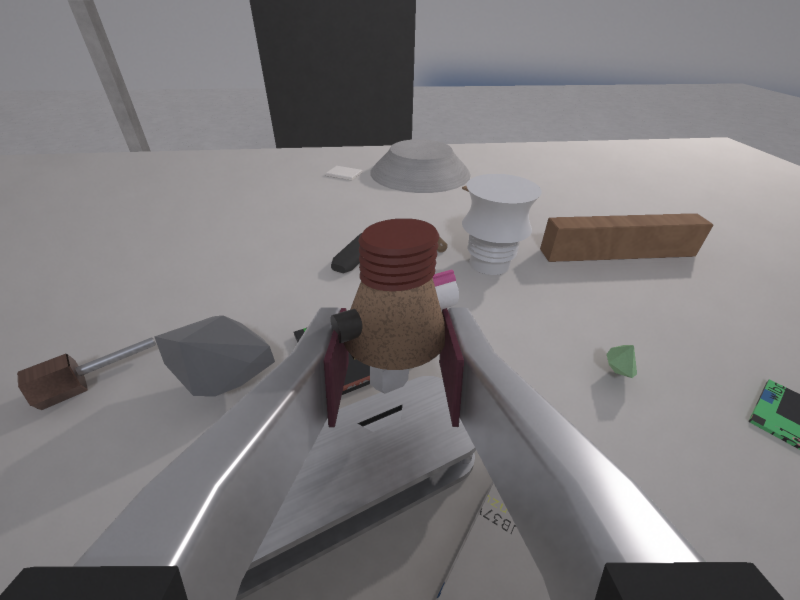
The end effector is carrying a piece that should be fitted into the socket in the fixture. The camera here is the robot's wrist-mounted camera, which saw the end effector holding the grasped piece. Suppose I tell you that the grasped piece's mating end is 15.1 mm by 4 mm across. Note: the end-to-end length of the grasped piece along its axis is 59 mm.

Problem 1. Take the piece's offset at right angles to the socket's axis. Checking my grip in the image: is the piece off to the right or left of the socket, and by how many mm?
Right, 3.2 mm
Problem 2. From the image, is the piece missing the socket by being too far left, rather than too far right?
No
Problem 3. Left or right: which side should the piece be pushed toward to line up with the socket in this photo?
left
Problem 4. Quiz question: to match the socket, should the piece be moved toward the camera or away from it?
Toward it
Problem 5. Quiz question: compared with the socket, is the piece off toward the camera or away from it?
Away from it
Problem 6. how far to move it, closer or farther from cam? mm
closer, 3.4 mm
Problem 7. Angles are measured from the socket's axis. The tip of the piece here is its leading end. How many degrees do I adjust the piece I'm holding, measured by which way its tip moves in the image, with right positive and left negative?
2°
